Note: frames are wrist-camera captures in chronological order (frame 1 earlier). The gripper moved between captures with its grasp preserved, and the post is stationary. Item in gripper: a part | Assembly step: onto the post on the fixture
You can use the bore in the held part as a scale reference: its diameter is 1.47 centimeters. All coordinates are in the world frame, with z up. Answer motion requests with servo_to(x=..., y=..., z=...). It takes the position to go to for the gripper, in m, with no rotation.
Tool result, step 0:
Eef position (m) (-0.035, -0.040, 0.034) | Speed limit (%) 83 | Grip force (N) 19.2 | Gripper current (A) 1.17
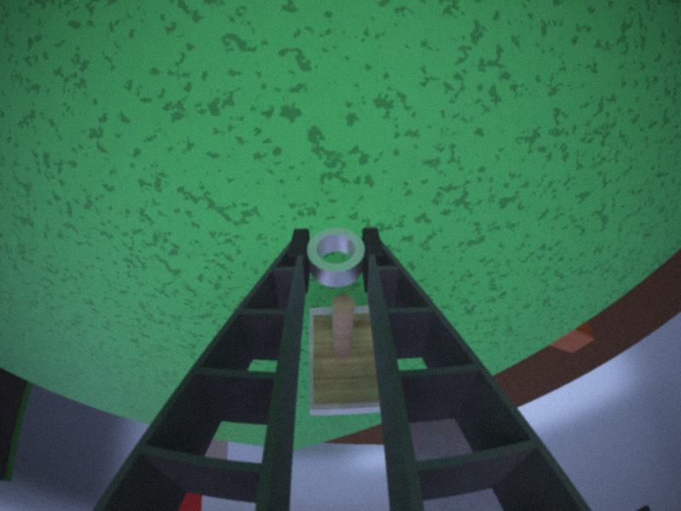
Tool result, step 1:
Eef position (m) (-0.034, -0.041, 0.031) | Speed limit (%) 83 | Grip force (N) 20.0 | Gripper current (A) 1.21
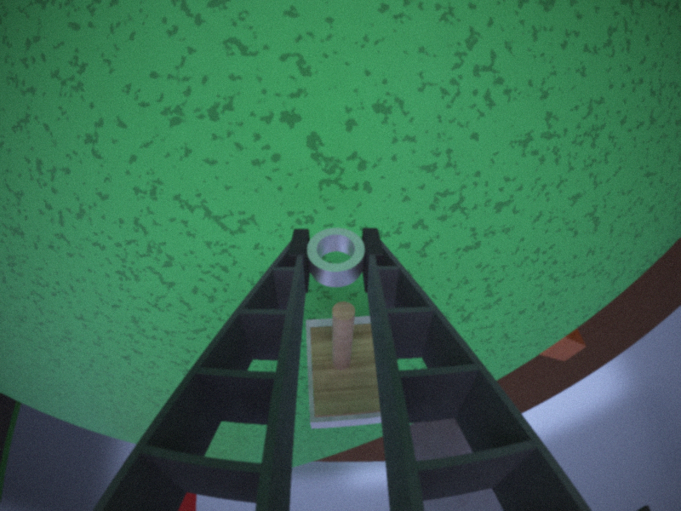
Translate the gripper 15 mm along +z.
servo_to(x=-0.034, y=-0.041, z=0.046)
